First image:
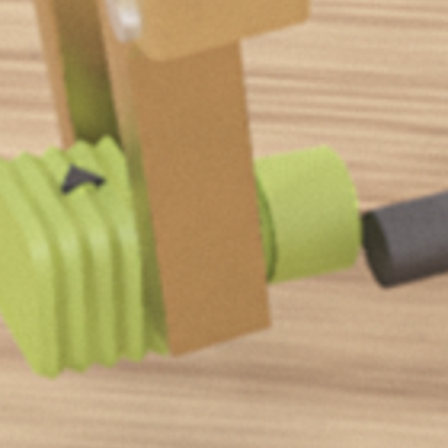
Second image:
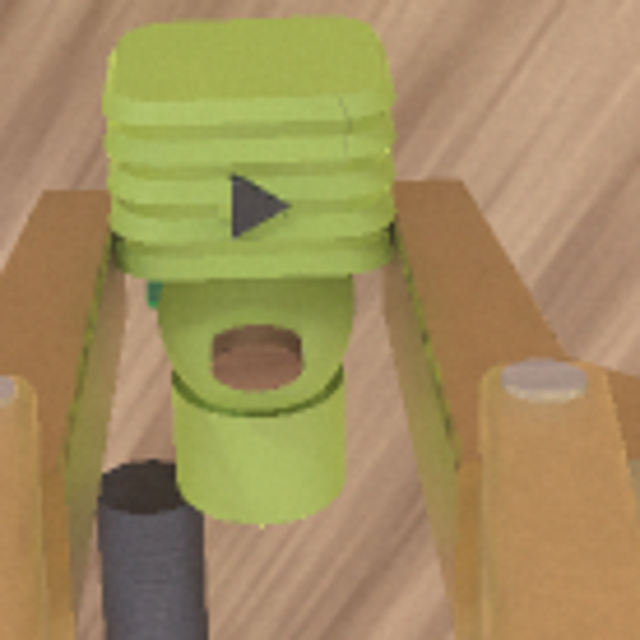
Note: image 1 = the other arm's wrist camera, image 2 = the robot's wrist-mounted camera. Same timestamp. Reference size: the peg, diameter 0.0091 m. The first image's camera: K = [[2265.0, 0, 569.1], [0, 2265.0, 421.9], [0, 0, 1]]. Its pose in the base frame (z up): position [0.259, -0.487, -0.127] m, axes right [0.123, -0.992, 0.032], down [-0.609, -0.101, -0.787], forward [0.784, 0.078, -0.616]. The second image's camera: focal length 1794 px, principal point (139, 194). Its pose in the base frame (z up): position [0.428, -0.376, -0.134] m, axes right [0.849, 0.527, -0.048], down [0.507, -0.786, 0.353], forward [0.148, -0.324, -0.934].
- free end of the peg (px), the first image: (376, 249)
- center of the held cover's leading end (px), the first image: (337, 207)
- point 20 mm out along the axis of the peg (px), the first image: (204, 293)
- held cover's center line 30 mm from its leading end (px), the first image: (79, 256)
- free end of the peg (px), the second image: (148, 486)
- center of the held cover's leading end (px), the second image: (261, 478)
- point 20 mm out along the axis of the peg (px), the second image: (135, 268)
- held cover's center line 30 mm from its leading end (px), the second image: (249, 150)
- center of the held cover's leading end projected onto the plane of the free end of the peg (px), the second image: (261, 484)
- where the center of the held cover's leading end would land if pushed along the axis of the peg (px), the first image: (341, 206)

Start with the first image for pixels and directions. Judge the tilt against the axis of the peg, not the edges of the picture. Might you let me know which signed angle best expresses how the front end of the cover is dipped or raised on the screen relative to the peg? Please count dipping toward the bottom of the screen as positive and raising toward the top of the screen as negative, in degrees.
+3°

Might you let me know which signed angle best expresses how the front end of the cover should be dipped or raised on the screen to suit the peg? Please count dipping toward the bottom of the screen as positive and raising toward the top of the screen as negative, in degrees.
-3°

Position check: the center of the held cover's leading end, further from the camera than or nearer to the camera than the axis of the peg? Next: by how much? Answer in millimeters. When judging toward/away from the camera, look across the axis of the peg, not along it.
further, 7.8 mm

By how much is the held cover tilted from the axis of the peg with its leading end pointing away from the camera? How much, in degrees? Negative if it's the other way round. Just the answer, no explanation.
2

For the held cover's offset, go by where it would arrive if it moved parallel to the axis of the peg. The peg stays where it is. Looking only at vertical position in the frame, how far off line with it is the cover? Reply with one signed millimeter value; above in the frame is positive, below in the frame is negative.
+5.6 mm

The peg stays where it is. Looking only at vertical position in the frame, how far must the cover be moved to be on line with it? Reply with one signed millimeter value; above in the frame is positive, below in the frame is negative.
-5.6 mm

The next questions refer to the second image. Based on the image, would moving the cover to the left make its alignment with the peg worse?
No
